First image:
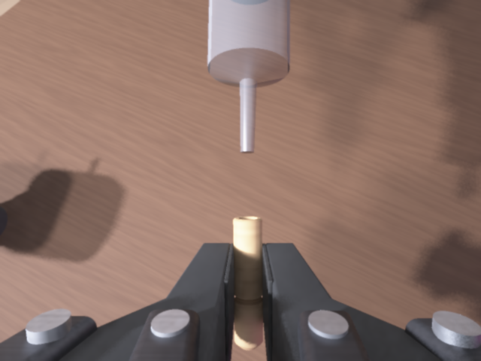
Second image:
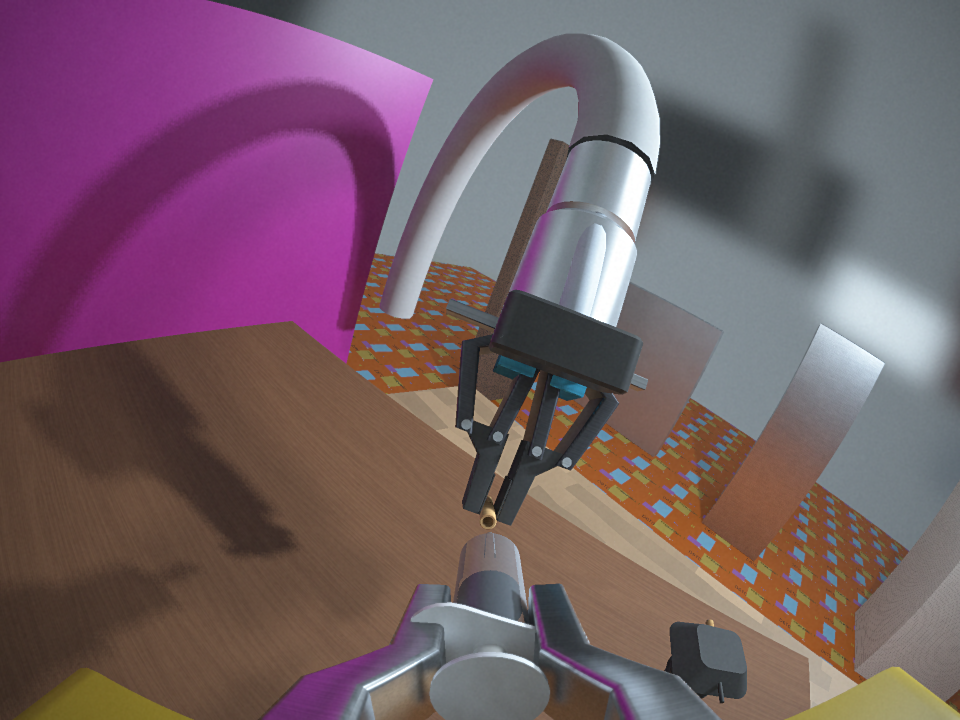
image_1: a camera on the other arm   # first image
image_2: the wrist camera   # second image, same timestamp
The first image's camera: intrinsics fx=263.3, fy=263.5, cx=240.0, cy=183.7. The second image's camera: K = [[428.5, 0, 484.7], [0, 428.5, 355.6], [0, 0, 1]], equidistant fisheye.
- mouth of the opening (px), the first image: [247, 218]
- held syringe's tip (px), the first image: [247, 152]
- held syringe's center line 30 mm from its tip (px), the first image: [249, 39]
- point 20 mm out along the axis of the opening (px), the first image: [247, 140]
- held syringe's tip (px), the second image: [489, 535]
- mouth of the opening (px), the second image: [488, 522]
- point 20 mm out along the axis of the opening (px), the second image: [490, 538]
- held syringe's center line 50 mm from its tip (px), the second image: [489, 602]
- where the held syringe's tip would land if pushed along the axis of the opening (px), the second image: [488, 522]
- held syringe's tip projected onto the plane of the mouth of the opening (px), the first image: [247, 218]

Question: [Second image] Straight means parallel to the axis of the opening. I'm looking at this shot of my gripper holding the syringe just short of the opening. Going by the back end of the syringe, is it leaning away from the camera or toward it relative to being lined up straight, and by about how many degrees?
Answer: Away from the camera, 3°

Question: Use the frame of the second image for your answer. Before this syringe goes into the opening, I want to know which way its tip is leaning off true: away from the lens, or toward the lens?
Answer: Toward the lens

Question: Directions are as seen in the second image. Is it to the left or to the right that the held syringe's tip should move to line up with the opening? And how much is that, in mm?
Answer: 0.0 mm

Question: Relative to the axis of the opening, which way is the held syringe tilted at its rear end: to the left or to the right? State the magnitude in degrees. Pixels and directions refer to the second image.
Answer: left, 3 degrees

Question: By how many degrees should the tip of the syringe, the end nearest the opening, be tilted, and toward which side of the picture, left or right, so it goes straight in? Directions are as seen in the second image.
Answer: 3° to the left

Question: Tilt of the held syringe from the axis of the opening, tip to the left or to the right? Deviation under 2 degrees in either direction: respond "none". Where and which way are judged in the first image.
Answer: none
